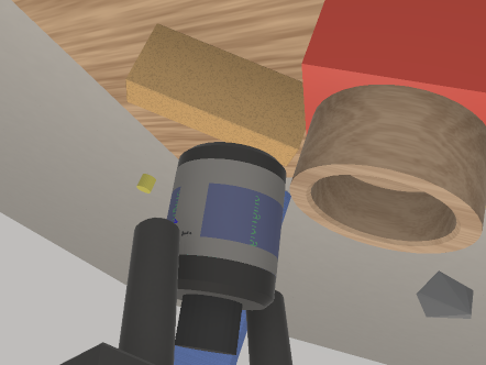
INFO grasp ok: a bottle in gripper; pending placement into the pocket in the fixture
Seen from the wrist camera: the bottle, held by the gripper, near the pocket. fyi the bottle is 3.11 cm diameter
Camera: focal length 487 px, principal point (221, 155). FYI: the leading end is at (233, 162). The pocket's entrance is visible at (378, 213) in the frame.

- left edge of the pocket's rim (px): (310, 191)
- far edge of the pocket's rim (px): (362, 235)
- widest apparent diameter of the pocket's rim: 150 px
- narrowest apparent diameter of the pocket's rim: 59 px
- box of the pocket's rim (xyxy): [310, 177, 455, 244]
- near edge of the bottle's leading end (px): (232, 142)
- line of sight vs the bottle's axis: 67°
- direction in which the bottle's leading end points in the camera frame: [0.15, -0.90, 0.40]
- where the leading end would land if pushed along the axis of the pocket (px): (236, 154)
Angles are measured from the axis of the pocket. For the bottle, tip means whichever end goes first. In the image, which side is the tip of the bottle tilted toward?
Left
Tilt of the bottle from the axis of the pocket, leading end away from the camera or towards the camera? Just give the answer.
towards
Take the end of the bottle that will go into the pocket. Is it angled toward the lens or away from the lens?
Toward the lens
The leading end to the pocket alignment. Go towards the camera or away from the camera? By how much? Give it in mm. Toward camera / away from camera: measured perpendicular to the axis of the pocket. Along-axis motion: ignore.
away, 9 mm
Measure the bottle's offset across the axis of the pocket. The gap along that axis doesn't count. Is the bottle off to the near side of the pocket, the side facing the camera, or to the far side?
near
